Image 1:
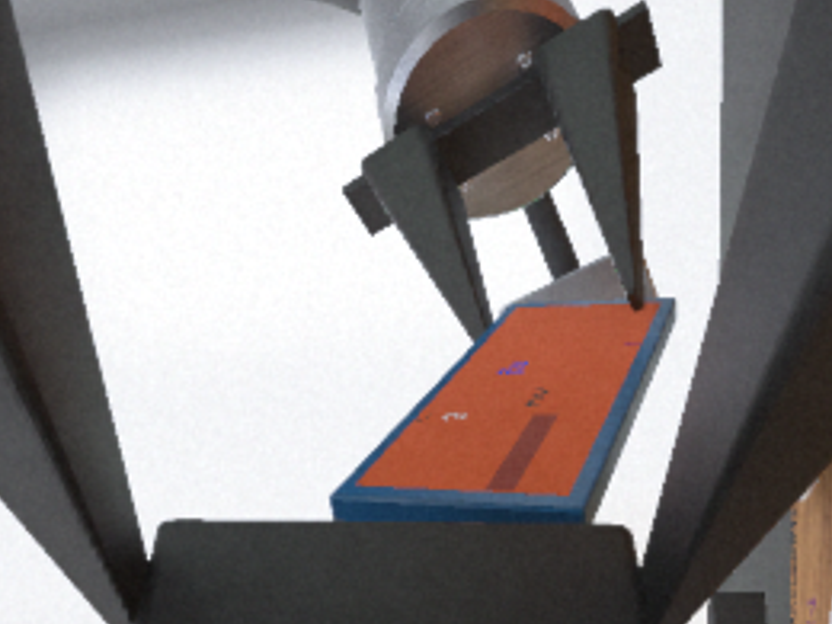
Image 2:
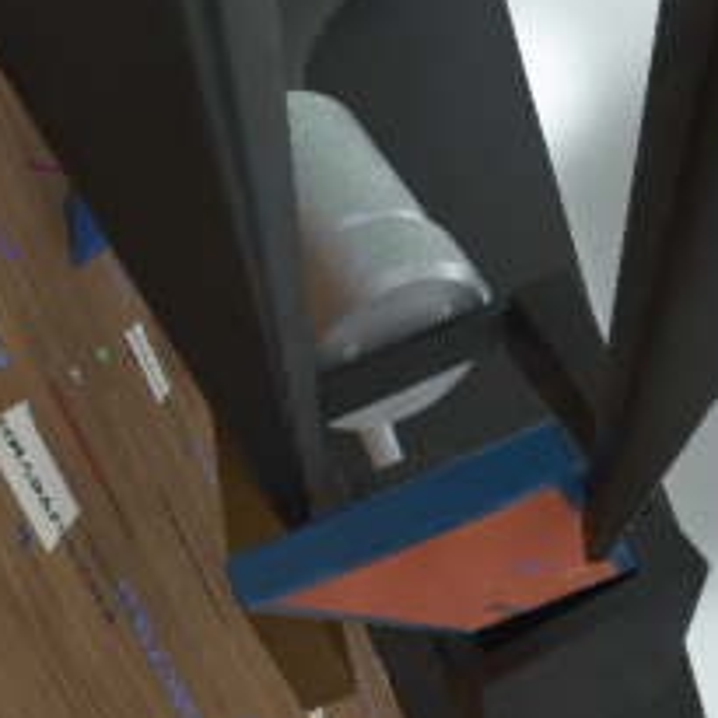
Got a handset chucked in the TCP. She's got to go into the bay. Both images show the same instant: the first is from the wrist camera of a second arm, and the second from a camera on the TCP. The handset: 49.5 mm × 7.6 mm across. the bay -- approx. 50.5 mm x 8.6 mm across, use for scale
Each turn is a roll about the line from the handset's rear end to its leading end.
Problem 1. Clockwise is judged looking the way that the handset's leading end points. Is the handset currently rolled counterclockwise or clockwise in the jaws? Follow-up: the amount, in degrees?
22° counterclockwise

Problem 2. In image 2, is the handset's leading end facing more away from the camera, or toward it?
Away

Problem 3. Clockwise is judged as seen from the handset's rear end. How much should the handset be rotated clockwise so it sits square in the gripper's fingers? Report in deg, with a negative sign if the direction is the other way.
22
